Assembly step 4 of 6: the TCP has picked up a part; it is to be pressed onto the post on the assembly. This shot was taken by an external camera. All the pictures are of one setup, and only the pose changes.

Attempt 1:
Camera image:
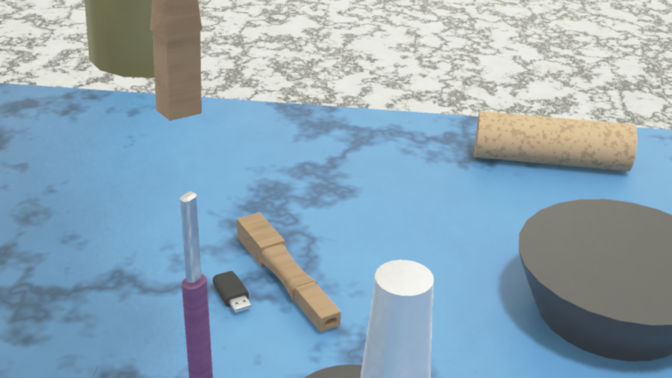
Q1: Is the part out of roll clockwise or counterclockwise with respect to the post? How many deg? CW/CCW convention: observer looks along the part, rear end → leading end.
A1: Clockwise, 18°
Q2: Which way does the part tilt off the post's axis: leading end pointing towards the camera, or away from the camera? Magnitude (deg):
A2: Towards, 2°
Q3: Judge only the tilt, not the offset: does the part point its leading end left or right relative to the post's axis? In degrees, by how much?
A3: Left, 2°
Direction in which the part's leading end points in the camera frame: [-0.06, 0.87, 0.48]
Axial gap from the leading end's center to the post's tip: 26 mm

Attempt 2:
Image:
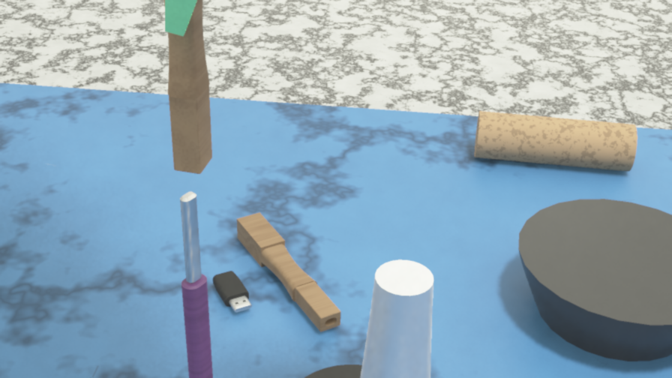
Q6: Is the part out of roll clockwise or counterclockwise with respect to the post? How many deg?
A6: Counterclockwise, 22°
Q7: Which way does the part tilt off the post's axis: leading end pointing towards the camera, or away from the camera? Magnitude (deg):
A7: Away, 1°
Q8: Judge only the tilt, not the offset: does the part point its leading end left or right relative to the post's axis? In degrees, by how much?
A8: 0°
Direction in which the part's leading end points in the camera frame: [-0.04, 0.85, 0.53]
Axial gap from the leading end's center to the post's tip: 9 mm

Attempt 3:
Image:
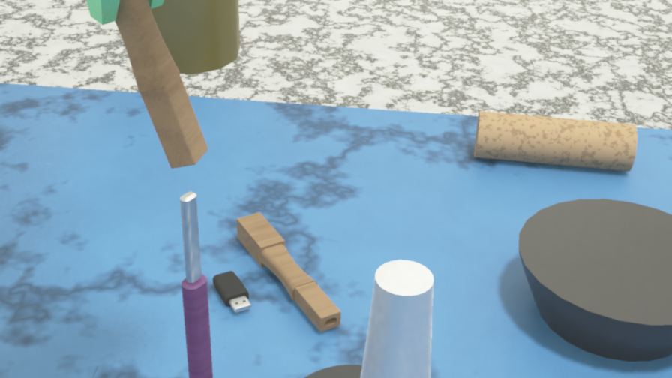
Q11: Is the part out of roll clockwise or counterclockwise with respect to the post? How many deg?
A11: Counterclockwise, 21°
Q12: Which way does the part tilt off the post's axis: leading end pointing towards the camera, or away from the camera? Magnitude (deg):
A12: Towards, 10°
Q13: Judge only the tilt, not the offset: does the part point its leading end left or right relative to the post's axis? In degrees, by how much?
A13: Right, 17°
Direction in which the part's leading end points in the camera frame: [0.28, 0.87, 0.41]
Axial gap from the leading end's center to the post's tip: 12 mm

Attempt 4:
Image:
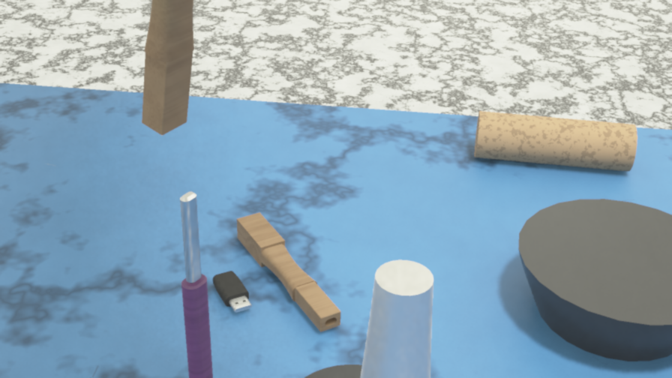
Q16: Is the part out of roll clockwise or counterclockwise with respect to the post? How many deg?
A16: 0°
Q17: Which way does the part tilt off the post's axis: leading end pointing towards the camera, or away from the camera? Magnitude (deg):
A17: Away, 9°
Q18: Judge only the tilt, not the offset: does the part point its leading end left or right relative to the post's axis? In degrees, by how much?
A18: Left, 7°
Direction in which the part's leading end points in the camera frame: [-0.18, 0.76, 0.62]
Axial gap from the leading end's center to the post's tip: 21 mm

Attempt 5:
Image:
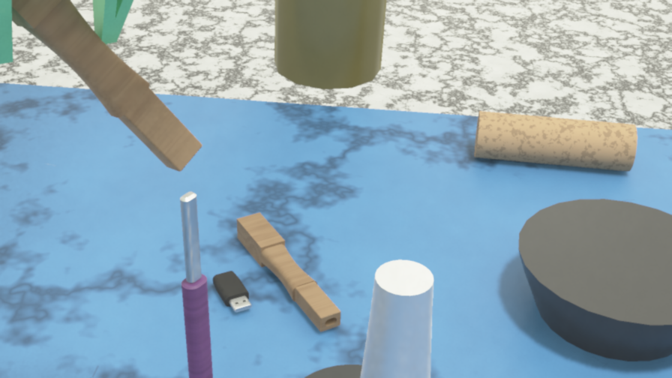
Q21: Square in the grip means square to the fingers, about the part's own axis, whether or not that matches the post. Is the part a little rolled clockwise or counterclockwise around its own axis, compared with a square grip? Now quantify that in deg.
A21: Counterclockwise, 7°
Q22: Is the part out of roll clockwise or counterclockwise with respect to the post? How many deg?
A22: Clockwise, 11°
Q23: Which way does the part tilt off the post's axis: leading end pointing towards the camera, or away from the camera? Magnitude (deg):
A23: Away, 5°
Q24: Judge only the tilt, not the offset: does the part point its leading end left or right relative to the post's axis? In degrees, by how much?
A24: Right, 34°
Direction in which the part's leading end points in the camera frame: [0.52, 0.62, 0.59]
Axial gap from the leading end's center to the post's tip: 12 mm

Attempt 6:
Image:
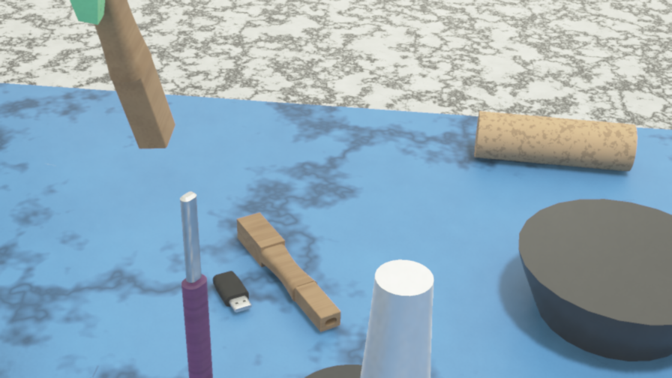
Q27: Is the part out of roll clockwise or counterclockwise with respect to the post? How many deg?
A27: Counterclockwise, 27°
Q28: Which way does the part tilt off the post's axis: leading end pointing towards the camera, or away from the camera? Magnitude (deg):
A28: Away, 11°
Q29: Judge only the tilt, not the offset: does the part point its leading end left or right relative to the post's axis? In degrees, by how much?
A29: Right, 12°
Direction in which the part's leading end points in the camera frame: [0.14, 0.71, 0.69]
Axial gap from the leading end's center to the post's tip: 20 mm

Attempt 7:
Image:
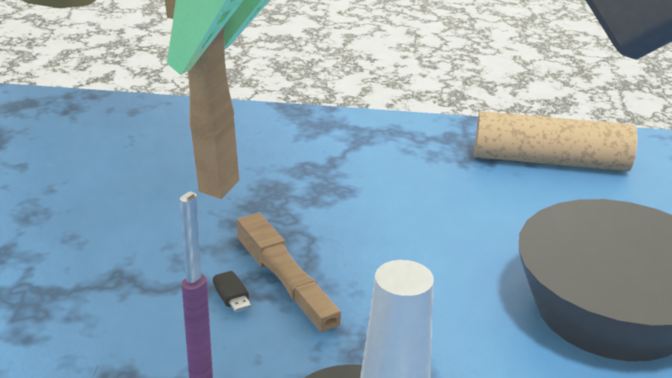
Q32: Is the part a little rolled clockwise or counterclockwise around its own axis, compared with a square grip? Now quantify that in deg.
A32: 0°
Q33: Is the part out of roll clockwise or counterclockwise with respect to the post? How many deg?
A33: Counterclockwise, 8°
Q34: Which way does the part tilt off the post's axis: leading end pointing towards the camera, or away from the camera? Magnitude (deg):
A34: Away, 7°
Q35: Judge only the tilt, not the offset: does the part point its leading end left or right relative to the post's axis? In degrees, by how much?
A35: Right, 3°
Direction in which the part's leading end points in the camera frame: [0.00, 0.77, 0.63]
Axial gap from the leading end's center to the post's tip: 1 mm
